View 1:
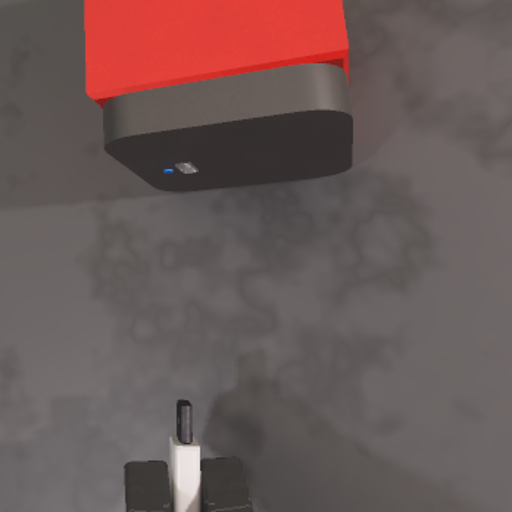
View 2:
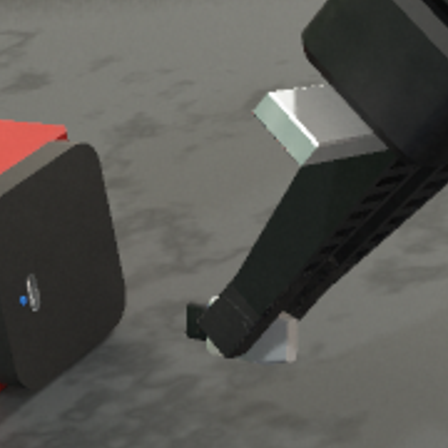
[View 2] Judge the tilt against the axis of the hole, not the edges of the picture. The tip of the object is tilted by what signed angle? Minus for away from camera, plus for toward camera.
-3°

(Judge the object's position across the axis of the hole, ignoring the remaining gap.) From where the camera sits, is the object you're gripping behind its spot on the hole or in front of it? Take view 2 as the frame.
In front

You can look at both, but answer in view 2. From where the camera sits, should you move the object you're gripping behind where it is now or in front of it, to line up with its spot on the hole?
Behind

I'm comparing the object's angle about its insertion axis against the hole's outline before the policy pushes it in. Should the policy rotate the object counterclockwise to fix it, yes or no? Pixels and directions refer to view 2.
Yes.

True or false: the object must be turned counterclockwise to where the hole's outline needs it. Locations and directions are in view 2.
True

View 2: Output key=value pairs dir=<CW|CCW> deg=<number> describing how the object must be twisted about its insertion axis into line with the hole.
dir=CCW deg=18

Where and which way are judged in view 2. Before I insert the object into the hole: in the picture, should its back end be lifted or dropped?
Lifted
